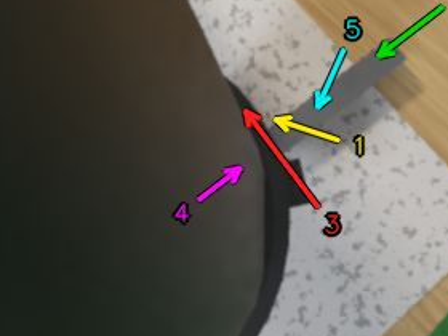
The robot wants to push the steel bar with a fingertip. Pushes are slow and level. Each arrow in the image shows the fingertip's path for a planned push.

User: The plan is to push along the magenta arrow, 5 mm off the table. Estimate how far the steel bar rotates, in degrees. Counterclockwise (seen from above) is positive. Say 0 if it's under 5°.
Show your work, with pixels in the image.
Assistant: The push goes from (199, 199) to (239, 168).
In the image, it goes mostly right.
The center of mass is at (316, 109).
The push's line passes through the center of mass.
Pushing right, through the center of mass, slides it with almost no turn.
Answer: 0
